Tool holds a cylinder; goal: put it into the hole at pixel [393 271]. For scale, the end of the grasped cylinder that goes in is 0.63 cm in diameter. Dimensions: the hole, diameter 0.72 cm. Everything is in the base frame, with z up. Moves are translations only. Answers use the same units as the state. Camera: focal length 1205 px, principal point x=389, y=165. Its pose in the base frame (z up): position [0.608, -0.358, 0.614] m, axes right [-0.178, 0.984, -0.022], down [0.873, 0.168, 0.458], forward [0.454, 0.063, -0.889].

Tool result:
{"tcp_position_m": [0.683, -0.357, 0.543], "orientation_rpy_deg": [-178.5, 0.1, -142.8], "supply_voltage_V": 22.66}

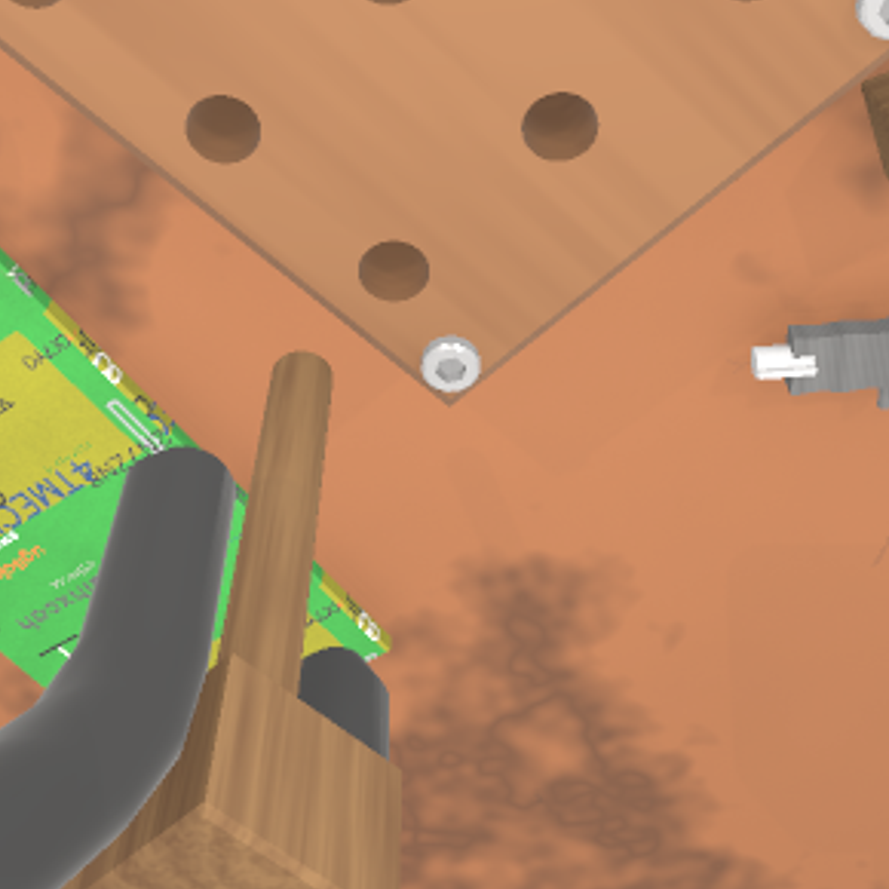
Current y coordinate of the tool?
-0.357
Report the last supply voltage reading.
22.66 V
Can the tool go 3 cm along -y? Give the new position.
[0.683, -0.387, 0.543]
